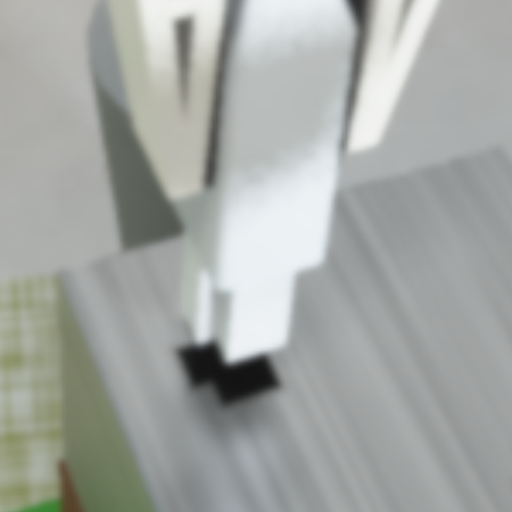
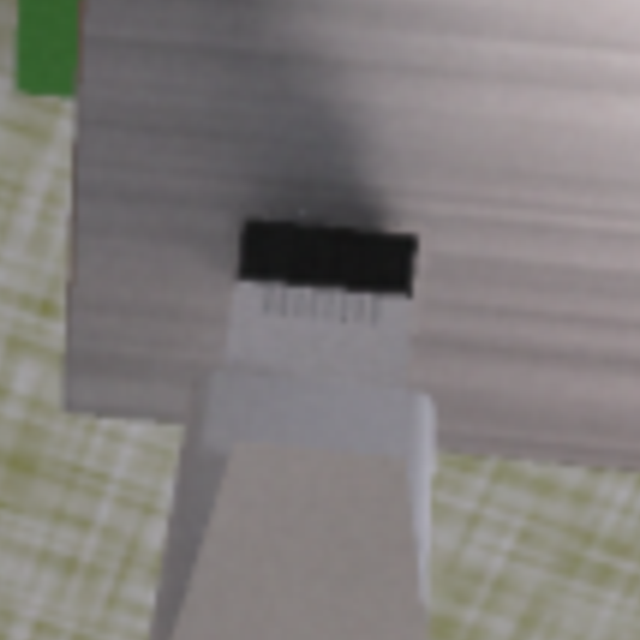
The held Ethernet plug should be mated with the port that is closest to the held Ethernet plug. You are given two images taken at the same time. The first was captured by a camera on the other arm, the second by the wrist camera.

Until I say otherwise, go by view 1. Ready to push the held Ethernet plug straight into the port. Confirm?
Yes. It's lined up and straight, so push it straight in.
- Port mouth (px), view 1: (232, 353)
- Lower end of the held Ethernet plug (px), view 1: (236, 312)
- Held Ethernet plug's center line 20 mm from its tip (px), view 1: (247, 193)
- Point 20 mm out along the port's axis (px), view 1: (242, 241)
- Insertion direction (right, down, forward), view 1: [-0.09, 0.68, 0.73]
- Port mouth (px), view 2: (325, 270)
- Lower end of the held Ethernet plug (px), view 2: (319, 329)
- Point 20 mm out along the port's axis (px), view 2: (308, 434)
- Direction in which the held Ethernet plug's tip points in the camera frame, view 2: [0.11, -0.57, 0.81]
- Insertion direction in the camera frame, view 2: [0.12, -0.58, 0.81]
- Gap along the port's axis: 8 mm
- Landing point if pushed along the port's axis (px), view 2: (325, 270)
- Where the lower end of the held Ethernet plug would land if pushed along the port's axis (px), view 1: (232, 353)
